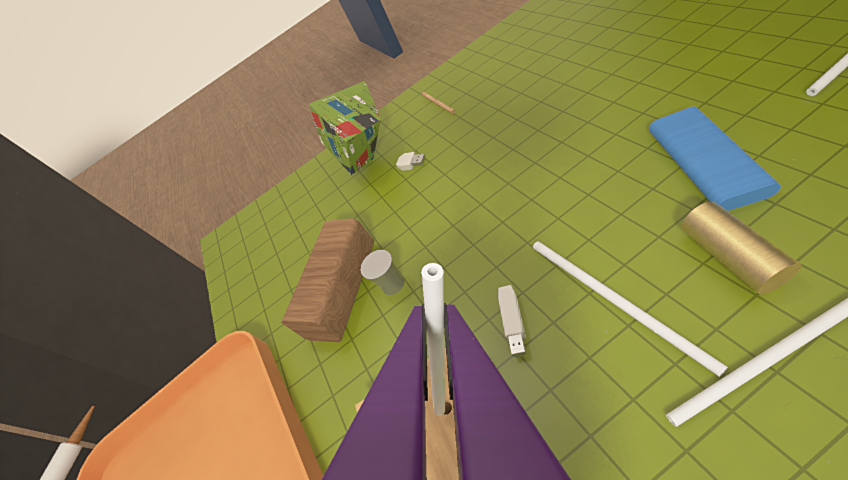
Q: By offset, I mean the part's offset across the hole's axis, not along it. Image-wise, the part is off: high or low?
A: Low
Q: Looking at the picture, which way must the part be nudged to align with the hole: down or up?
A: Up
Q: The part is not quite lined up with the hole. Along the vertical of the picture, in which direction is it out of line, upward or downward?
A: Downward
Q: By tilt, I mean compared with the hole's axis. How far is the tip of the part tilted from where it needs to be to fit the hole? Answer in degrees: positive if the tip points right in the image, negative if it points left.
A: -20°
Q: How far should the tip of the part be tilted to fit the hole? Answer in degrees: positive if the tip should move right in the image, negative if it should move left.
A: +20°
